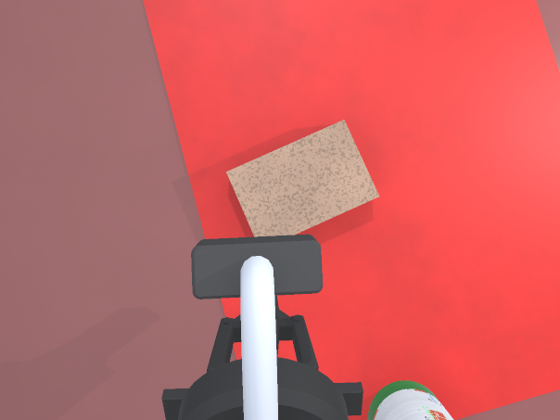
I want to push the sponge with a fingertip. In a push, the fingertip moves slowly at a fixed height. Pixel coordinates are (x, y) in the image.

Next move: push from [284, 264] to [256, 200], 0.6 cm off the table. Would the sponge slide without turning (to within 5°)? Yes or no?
No
